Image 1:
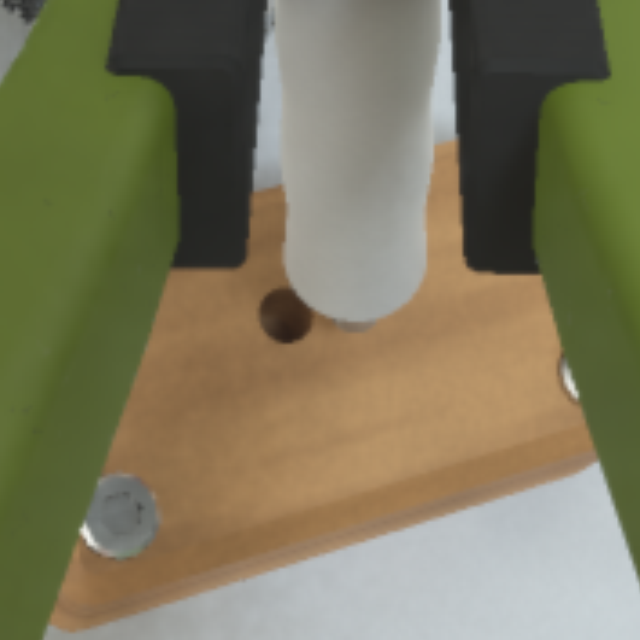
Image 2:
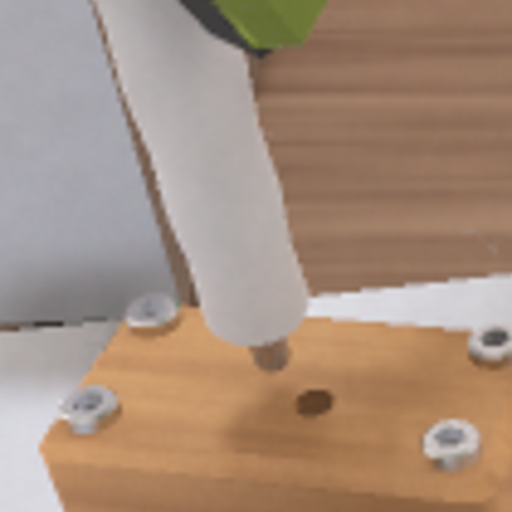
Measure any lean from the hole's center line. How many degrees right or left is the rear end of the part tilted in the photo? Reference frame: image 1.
11° left.

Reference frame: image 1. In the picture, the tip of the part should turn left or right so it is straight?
left

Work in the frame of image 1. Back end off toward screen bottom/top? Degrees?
Toward screen top, 12°

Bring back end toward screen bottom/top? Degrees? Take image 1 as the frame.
Toward screen bottom, 12°

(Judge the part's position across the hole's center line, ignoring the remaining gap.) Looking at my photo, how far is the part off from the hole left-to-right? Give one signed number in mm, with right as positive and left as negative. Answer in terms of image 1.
+5 mm

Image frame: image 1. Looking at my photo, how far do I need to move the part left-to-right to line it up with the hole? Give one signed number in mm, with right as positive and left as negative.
-5 mm

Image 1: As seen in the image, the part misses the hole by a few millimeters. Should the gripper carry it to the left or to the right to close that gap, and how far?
To the left, 5 mm
